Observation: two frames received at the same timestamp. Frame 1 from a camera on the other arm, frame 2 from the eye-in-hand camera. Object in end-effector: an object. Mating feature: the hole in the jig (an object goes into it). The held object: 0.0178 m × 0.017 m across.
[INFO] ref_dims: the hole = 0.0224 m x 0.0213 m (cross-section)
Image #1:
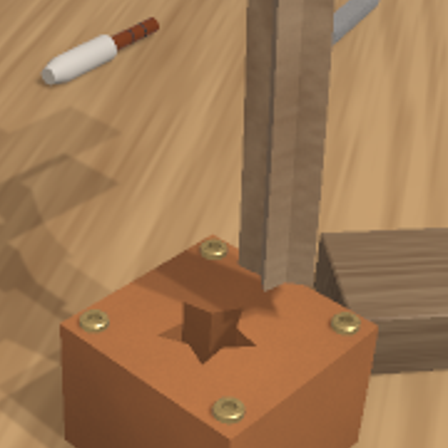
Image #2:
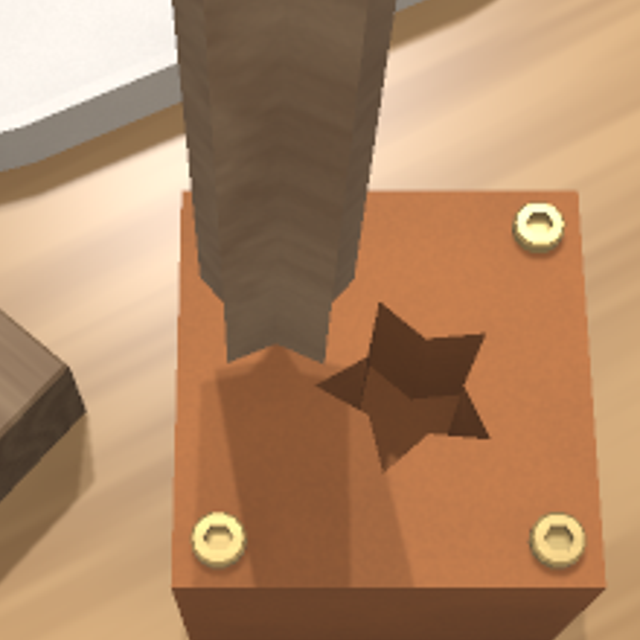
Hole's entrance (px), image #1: (208, 330)
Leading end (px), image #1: (279, 268)
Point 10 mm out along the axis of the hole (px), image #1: (210, 295)
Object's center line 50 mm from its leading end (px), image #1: (292, 67)
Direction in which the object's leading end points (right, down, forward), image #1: [0.04, 0.85, 0.53]
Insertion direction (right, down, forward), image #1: [0.02, 0.85, 0.53]
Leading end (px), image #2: (276, 302)
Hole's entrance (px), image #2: (410, 385)
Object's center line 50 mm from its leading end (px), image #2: (282, 72)
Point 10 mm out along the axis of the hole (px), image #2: (418, 356)
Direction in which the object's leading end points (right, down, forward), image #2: [-0.02, 0.31, 0.95]
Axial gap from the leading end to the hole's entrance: 12.0 mm
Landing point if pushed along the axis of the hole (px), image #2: (277, 340)
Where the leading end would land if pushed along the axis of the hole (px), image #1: (275, 310)
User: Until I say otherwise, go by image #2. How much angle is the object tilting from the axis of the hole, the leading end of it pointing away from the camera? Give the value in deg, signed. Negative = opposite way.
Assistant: 1
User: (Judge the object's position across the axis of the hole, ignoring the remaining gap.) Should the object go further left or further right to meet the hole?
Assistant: right
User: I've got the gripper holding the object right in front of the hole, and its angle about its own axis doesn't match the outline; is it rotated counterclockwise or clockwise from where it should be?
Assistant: It's rotated 19° clockwise from where it should be.
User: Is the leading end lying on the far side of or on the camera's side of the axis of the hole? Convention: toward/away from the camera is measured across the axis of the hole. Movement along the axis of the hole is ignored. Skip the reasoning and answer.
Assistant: Far side
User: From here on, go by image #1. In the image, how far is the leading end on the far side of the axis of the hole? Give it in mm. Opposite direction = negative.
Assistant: 9.1
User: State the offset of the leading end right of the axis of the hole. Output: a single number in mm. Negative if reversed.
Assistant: 14.8
